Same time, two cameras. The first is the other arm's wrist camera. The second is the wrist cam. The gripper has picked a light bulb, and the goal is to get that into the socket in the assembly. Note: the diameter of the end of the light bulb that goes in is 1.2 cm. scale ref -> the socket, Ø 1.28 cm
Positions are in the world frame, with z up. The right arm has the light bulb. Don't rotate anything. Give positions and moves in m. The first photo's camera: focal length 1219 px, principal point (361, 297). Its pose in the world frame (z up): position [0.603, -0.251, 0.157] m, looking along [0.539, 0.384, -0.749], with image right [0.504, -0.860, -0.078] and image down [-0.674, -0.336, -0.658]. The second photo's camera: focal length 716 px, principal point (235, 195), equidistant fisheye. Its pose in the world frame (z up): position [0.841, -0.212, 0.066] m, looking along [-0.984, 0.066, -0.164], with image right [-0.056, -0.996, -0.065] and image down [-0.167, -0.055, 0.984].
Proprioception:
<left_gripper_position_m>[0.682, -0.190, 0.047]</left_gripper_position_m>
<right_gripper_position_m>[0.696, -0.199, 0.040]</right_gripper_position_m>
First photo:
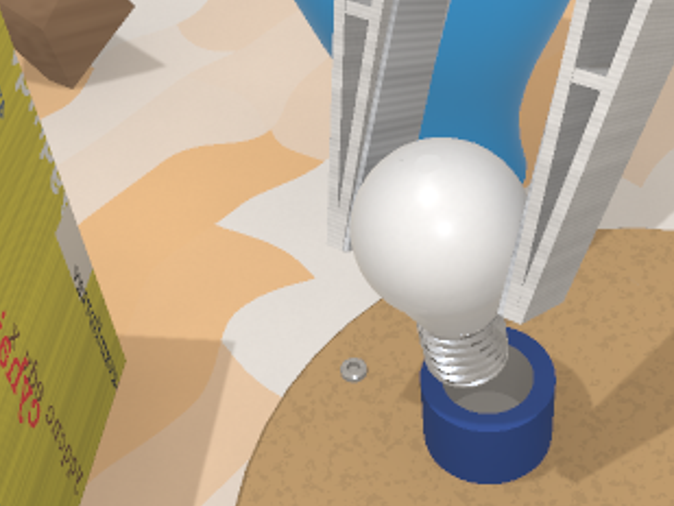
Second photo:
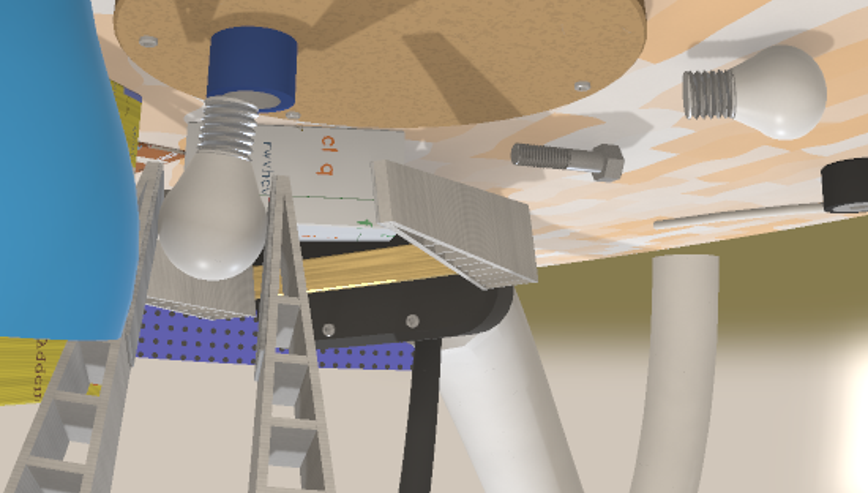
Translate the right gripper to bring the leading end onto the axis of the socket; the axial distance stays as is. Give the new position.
[0.695, -0.203, 0.040]
